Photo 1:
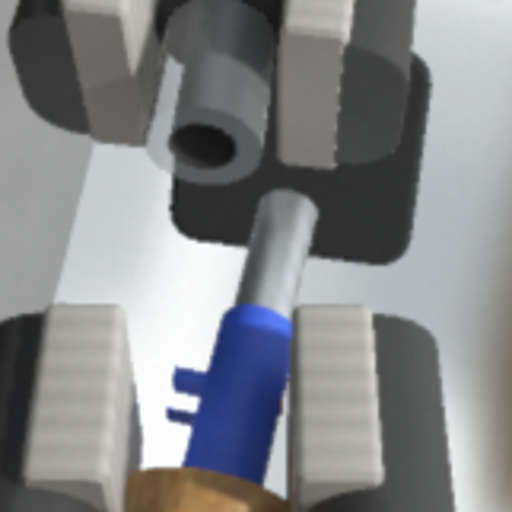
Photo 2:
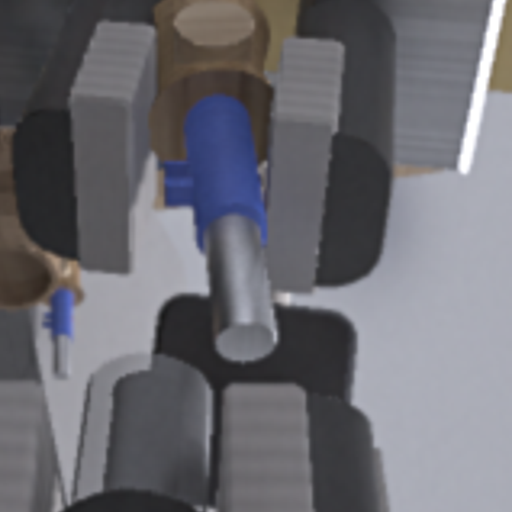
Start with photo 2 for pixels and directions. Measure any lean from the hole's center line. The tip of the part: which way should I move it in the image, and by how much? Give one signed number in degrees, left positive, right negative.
7°

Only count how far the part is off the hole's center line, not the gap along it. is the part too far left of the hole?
no

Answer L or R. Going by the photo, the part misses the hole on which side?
R

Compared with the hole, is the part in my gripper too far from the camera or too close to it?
It's too close to the camera.

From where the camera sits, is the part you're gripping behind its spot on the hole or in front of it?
In front

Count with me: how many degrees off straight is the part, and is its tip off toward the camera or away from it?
2 degrees, away from the camera.
